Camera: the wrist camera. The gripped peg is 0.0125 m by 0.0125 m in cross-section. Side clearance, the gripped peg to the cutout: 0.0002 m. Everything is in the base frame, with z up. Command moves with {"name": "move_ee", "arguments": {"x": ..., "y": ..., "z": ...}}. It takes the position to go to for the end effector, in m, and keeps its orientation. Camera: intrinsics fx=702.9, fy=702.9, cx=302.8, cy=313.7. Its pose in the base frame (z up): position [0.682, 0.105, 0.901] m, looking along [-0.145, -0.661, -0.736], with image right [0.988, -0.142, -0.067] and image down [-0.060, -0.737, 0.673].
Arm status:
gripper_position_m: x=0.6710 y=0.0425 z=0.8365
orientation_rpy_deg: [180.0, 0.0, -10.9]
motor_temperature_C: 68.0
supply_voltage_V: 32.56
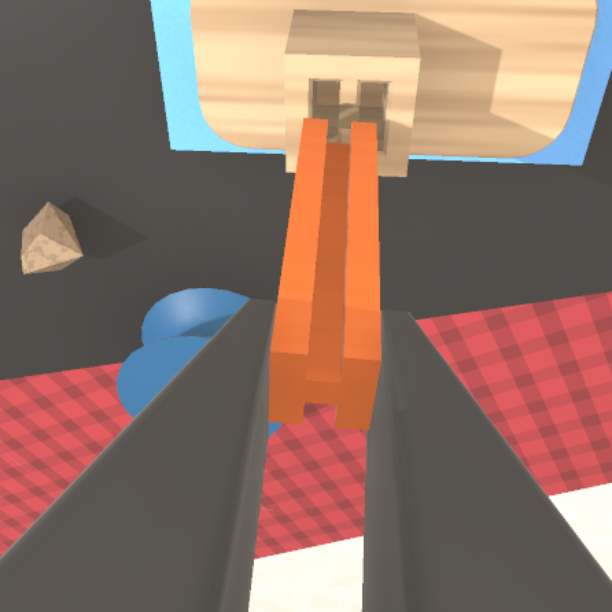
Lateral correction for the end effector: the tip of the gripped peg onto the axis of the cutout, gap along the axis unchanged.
{"name": "move_ee", "arguments": {"x": 0.6735, "y": 0.0470, "z": 0.8365}}

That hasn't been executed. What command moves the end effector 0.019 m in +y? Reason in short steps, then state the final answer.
Now at x=0.6710 y=0.0425 z=0.8365
Move by x=0.0000 y=0.0190 z=0.0000
x: 0.6710 + 0.0000 = 0.6710
y: 0.0425 + 0.0190 = 0.0615
z: 0.8365 + 0.0000 = 0.8365
Answer: {"name": "move_ee", "arguments": {"x": 0.6710, "y": 0.0615, "z": 0.8365}}
